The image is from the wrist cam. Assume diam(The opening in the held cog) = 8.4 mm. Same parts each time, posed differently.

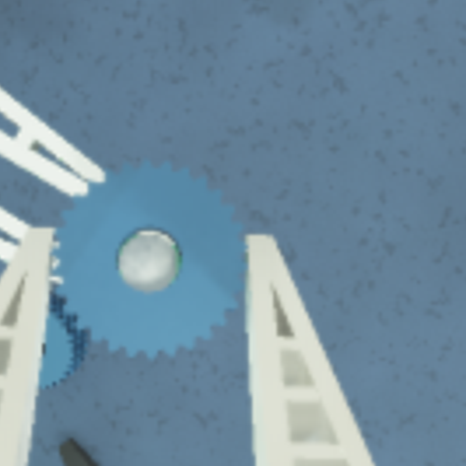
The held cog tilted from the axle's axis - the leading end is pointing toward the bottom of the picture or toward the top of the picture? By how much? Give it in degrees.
0°
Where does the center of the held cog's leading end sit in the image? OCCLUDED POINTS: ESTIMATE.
(148,262)
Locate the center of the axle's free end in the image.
(148,263)
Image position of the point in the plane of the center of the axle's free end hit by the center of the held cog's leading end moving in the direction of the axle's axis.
(148,263)
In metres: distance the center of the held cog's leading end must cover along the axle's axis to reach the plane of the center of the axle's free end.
Unclear when looking along the axis: roughly 0.0000 to 0.0120 m. A side view would settle it.

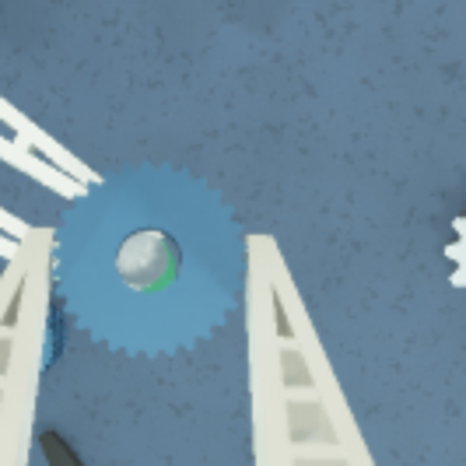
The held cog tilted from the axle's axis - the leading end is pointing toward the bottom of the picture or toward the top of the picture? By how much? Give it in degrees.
0°
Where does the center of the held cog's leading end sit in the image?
(148,262)
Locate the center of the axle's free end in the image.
(140,258)
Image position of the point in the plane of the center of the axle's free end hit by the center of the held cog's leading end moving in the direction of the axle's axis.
(144,267)
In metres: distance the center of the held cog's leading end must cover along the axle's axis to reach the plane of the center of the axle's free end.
Unclear when looking along the axis: roughly 0.0070 to 0.0300 m. A side view would settle it.

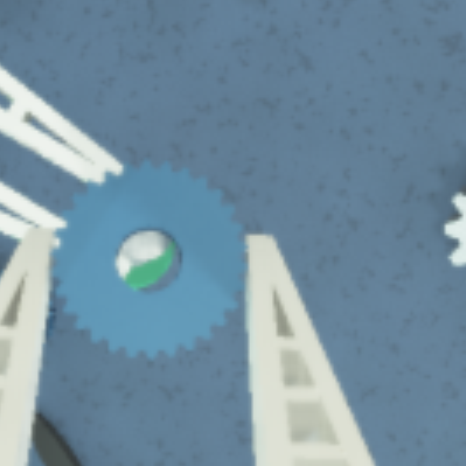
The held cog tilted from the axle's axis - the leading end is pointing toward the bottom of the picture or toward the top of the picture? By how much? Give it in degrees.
1° down
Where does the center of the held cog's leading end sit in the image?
(148,262)
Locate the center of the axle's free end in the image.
(145,230)
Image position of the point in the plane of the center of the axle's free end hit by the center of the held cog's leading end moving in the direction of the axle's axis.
(145,264)
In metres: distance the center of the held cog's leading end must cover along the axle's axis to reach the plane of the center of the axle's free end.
Unclear when looking along the axis: roughly 0.0000 to 0.0180 m. A side view would settle it.
